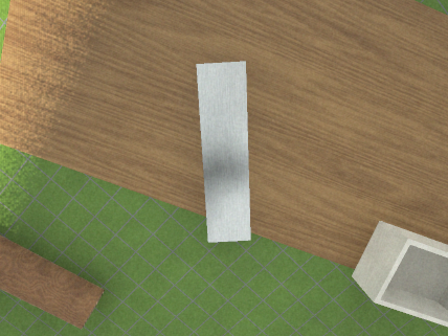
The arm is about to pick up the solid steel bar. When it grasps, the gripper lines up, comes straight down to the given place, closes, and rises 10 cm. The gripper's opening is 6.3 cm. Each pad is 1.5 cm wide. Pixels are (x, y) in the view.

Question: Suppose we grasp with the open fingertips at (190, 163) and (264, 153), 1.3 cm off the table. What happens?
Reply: It's held firmly, and lifts cleanly.
